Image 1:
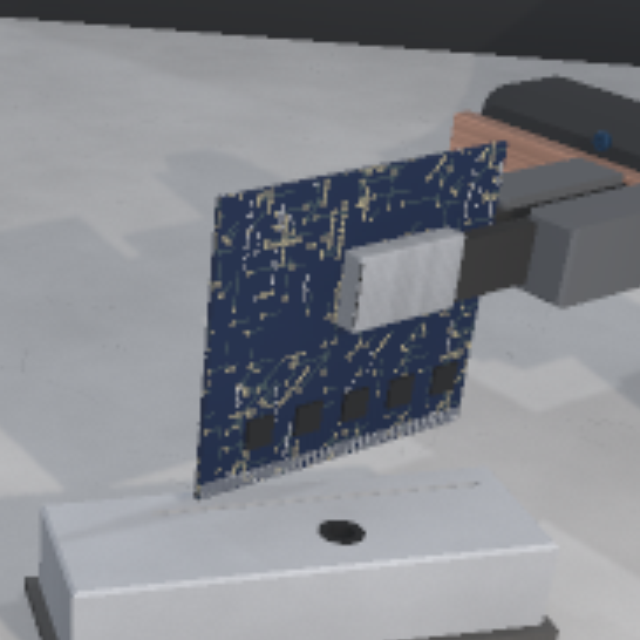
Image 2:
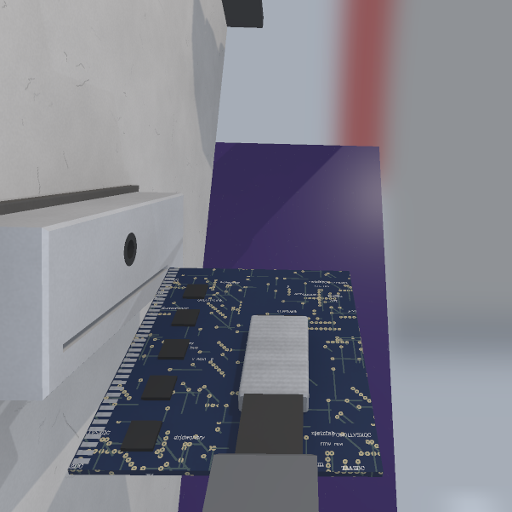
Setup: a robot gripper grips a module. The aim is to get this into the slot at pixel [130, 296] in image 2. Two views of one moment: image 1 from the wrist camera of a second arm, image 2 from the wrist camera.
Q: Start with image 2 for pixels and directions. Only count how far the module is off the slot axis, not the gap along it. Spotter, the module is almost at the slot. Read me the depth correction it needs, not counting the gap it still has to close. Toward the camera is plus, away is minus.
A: -2.7 mm
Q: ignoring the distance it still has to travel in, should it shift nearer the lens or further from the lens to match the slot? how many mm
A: further from the lens, 2.7 mm
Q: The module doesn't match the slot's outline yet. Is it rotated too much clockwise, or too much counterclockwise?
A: It's rotated too much counterclockwise.
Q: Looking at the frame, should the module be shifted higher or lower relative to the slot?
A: Higher
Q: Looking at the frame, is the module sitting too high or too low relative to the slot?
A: Too low
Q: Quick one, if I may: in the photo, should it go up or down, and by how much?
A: Up, 13.8 mm
